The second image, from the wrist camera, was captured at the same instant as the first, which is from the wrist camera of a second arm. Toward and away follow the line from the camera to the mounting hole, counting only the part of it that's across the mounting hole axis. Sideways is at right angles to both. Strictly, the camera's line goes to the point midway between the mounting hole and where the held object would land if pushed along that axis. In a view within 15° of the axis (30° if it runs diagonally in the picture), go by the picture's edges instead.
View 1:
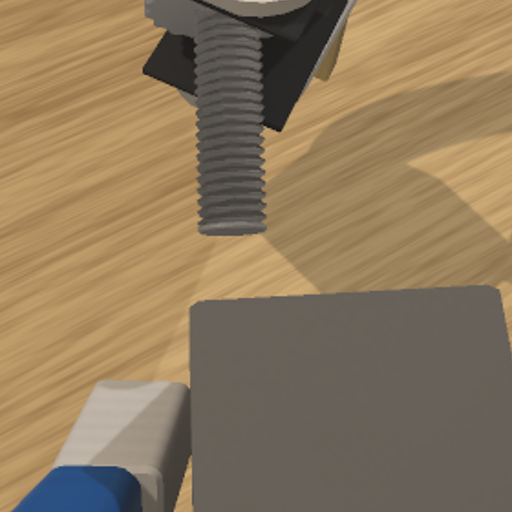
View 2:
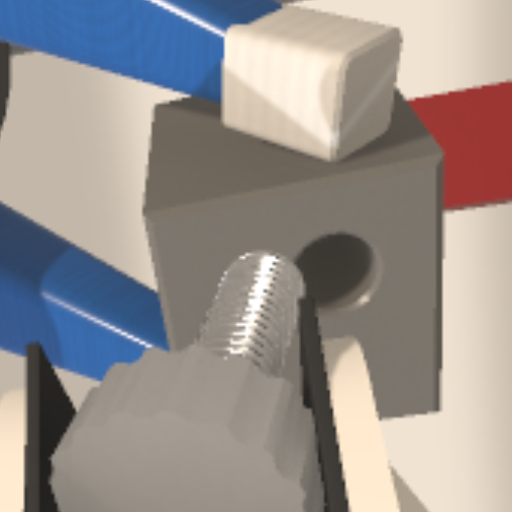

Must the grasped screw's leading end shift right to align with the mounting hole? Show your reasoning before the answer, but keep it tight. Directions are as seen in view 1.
Tip at (232, 232), mounting hole at (281, 343)
Gap along the axis ≈ 11.0 mm
Pushed straight in, it lands at (237, 328)
Its miss has a component of 43.3 px left
Scale that way ≈ 9.09 px/mm
Offset = 43.3 / 9.09 = 4.8 mm
Answer: yes

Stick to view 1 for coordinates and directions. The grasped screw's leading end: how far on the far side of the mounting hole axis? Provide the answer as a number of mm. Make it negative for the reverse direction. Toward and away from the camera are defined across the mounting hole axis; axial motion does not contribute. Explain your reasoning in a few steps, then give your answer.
View 1: tip at (232, 232), mounting hole at (281, 343)
View 2: tip at (263, 287), mounting hole at (335, 274)
Let g be the gap along the axis, d the offset away from view 1's camera, and s the offset to the right in view 1
s ≈ -4.8 mm
In view 1 it looks 12.7 mm out along the axis: 0.97 g - 0.25 d - 0.01 s = 12.7
In view 2 it looks -6.5 mm across the axis (right is positive): 0.96 d - 0.28 s = -6.5
Solving: g = 10.9 mm, d = -8.2 mm
Answer: -8.2

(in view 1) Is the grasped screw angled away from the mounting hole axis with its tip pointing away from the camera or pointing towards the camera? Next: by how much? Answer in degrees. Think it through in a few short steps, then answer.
Tip at (232, 232)
20 mm back along its center line: (228, 62)
If it were straight, that would be at (225, 79)
The difference has a component of 21.8 px towards the camera
At about 4.45 px/mm, that's 21.8 / 4.45 = 4.9 mm
Its tail end leans asin(4.9 / 20) = 14° that way, so its tip points away from the camera
Answer: away, 14 degrees
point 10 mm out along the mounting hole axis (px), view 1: (275, 262)
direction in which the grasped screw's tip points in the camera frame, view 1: [0.06, 0.97, -0.22]
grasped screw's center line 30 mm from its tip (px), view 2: (187, 491)
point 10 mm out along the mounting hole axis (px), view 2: (349, 318)
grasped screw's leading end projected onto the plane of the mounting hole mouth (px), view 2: (256, 240)
